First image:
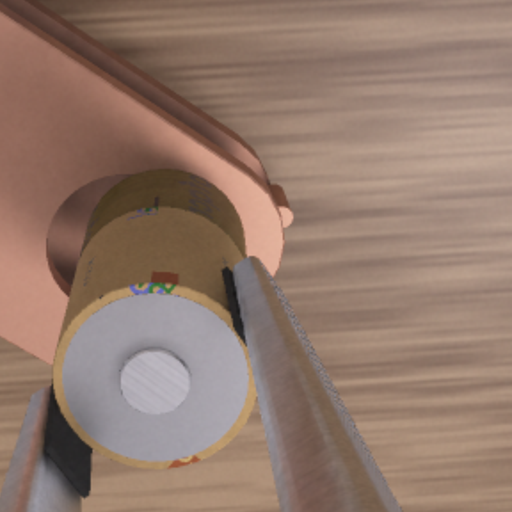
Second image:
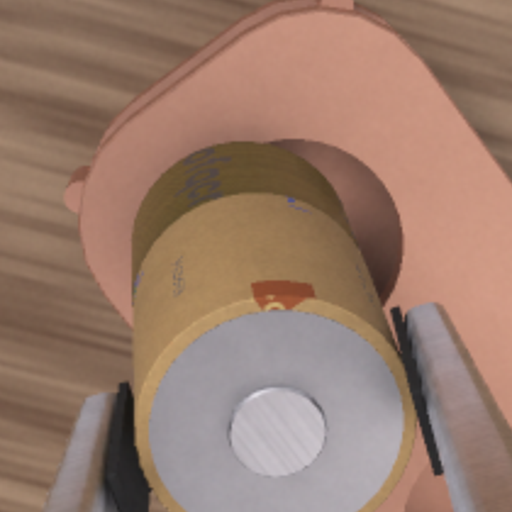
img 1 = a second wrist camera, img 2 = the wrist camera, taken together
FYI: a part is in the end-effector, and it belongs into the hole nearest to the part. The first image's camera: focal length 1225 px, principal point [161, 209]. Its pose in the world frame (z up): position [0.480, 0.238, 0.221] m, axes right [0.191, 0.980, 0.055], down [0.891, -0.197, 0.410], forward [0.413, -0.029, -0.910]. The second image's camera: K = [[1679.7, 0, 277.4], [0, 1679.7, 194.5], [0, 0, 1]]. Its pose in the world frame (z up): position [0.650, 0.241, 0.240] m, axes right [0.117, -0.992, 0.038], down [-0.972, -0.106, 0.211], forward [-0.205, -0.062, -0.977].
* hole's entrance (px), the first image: [126, 248]
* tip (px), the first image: [165, 244]
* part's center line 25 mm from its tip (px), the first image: [161, 291]
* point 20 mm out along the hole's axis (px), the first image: [129, 293]
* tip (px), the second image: [240, 245]
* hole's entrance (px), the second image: [293, 247]
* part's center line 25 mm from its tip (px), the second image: [253, 309]
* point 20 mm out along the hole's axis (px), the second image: [300, 282]
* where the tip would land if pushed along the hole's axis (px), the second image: [240, 242]
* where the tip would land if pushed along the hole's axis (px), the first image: [164, 240]
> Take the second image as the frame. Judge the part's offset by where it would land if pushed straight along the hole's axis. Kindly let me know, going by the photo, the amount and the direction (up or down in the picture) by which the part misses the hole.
Up, 0.9 mm
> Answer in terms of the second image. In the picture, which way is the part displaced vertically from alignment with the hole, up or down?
Up
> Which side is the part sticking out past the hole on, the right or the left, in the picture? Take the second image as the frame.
left
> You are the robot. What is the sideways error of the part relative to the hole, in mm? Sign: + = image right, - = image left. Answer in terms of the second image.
-8.0 mm
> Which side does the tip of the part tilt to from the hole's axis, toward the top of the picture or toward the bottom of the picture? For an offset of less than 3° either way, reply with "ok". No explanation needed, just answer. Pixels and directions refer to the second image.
up
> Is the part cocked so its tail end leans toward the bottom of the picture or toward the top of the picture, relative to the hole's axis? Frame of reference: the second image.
down
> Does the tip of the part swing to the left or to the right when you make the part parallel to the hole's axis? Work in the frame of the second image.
right
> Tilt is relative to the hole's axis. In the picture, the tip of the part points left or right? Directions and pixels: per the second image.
left
